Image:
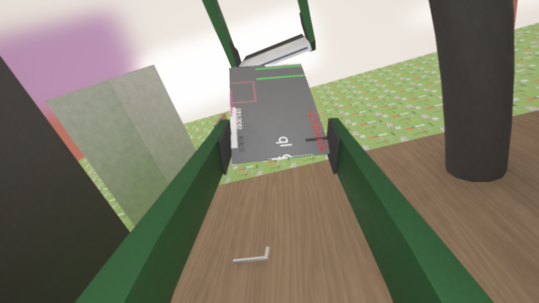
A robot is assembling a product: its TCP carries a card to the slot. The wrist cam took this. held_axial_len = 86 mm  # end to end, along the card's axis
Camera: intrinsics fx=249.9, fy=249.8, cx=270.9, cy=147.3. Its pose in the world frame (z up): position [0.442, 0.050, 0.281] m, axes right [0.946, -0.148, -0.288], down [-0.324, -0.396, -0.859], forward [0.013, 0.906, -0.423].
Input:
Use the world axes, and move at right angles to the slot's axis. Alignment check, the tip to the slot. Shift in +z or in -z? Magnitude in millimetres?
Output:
+z, 0.5 mm

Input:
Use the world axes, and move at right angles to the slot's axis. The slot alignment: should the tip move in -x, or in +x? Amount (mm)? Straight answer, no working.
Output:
+x, 6.0 mm

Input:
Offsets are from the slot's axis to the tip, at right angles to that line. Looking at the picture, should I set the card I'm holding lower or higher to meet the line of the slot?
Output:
higher

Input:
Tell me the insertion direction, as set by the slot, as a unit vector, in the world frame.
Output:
[0.19, 0.98, 0.06]

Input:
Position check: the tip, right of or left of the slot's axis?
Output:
left

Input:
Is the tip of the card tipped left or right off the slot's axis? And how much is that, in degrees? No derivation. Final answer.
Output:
left, 8 degrees

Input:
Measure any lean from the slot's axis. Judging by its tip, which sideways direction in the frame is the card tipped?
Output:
Left

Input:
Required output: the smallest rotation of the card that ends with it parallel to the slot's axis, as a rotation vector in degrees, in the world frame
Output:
[-23, 5, -2]

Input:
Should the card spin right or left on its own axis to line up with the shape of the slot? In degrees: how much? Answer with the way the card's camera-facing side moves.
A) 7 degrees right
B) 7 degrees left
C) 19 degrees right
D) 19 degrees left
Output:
D

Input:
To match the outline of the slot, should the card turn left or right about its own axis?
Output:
left

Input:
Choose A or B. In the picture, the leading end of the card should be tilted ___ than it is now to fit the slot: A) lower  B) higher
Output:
A

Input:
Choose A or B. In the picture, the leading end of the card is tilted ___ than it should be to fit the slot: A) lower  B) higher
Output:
B

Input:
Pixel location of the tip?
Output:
(265, 65)

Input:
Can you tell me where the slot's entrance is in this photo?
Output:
(272, 60)

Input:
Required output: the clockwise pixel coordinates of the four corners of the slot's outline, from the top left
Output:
(240, 72), (306, 46), (307, 48), (241, 74)

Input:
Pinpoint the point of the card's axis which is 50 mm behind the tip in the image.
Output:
(273, 111)

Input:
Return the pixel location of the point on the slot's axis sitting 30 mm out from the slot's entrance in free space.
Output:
(272, 70)

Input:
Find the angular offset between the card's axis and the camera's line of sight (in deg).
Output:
34 degrees

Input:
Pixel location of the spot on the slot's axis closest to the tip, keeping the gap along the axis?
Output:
(272, 62)

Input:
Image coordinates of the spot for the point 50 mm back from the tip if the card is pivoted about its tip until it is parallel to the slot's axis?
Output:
(261, 84)

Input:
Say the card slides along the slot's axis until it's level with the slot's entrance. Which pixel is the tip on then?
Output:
(265, 64)
